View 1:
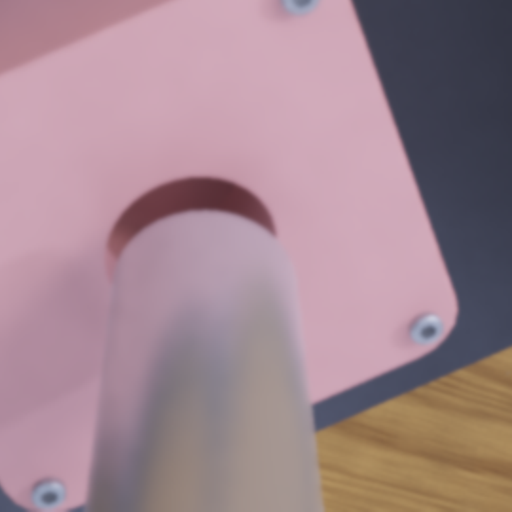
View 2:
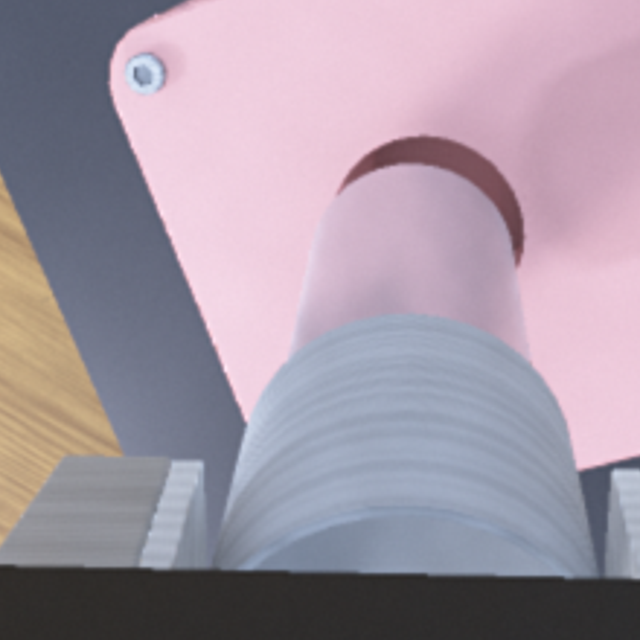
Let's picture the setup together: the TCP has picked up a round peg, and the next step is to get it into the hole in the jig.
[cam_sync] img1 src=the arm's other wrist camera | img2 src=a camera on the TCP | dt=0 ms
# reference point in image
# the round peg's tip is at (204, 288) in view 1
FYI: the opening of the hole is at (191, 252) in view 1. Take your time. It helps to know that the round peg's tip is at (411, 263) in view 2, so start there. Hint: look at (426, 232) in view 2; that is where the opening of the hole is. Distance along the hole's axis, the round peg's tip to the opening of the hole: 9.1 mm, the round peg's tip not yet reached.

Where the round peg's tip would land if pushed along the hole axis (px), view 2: (426, 239)
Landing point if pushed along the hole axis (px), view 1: (191, 246)
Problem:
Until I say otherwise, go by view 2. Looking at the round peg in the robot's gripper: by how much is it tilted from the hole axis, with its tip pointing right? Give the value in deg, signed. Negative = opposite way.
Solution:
-11
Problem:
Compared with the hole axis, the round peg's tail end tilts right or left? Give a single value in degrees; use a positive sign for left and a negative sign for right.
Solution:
-11
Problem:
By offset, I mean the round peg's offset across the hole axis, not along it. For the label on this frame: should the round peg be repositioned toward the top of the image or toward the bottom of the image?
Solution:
Top
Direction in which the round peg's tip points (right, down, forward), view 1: [0.00, -0.43, 0.90]
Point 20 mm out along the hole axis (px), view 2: (392, 286)
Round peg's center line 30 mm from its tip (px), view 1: (203, 475)
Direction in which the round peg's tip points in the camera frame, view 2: [0.01, -0.37, 0.93]
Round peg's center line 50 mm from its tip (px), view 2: (407, 447)
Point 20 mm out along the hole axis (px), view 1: (222, 351)
